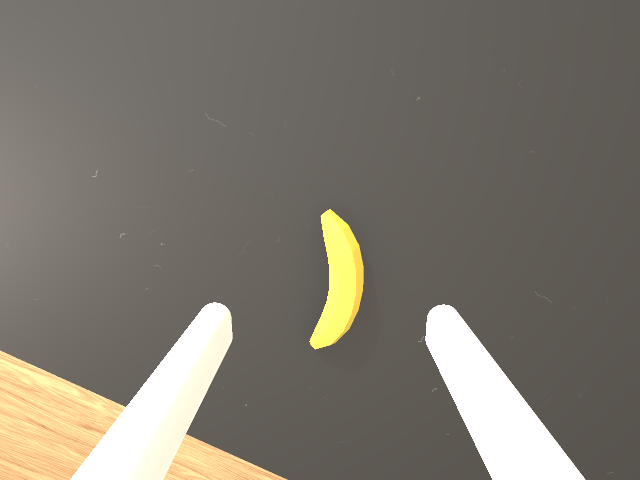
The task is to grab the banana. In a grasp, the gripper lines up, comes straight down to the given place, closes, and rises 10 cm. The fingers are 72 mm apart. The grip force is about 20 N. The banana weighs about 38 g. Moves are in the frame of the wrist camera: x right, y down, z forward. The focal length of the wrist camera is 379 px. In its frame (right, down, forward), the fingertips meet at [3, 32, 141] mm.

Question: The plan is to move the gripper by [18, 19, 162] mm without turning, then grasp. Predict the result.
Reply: It's held firmly, and lifts cleanly.

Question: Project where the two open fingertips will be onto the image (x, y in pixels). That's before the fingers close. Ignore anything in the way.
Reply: [301, 303] and [391, 304]

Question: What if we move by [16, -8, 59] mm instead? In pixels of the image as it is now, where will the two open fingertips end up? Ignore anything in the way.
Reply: [288, 285] and [424, 286]

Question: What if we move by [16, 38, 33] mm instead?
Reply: [284, 391] and [441, 393]

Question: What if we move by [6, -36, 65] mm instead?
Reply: [270, 232] and [402, 233]

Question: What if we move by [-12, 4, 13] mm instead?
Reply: [210, 329] and [386, 331]

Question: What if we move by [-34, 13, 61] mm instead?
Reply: [194, 323] and [329, 325]

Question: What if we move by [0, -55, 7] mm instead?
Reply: [236, 182] and [420, 182]

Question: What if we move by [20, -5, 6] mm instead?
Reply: [286, 308] and [473, 310]

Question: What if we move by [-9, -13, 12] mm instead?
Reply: [217, 288] and [396, 289]
